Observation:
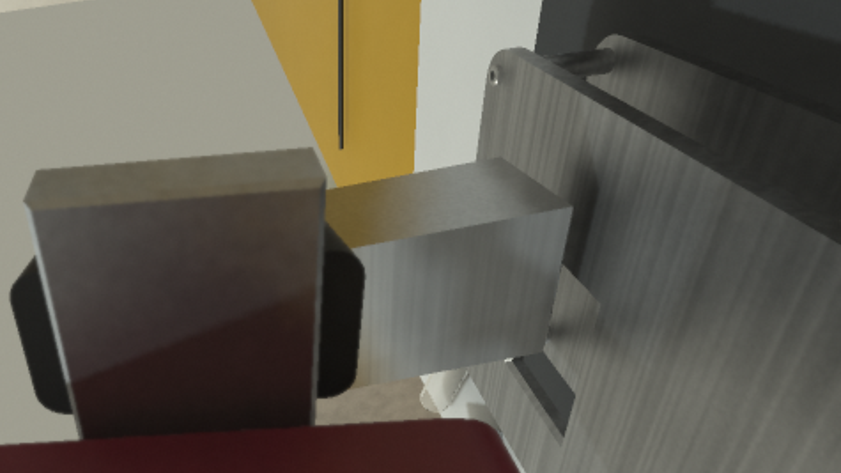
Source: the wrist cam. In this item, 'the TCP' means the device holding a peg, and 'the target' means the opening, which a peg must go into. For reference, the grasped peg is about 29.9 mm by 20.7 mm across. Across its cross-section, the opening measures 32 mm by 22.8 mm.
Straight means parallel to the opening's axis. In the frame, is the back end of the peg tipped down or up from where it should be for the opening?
down

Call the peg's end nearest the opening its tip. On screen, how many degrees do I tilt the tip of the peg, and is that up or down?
4.7°, down

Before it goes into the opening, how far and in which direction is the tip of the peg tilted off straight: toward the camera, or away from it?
4.8° away from the camera

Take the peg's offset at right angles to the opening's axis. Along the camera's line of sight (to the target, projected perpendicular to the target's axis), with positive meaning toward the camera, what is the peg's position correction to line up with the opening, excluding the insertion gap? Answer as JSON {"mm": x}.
{"mm": -8.0}

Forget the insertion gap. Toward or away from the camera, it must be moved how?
Away from the camera

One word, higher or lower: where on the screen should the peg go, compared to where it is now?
lower

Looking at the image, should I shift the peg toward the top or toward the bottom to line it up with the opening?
Shift it toward the bottom of the image.

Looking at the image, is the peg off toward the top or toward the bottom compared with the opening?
It's off toward the top of the image.
